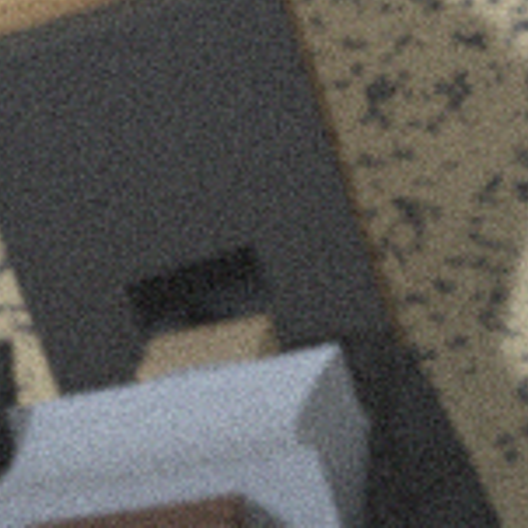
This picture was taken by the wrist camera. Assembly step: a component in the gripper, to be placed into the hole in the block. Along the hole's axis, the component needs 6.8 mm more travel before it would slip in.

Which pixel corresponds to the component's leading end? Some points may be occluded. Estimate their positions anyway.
[232, 367]
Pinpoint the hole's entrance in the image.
[210, 324]
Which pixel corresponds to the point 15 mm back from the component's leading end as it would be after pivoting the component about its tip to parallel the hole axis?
[238, 439]
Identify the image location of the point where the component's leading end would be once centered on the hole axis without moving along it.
[211, 352]
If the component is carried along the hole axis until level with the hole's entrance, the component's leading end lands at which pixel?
[229, 339]
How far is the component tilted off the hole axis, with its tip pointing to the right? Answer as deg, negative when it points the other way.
11
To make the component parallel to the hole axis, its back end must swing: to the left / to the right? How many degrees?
right, 11°
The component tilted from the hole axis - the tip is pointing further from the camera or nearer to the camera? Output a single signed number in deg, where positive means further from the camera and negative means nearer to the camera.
-4
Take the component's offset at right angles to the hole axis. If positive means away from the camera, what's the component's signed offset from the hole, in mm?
+2 mm
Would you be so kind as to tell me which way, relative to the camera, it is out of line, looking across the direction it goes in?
Away from the camera
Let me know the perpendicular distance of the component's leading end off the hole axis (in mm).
2 mm
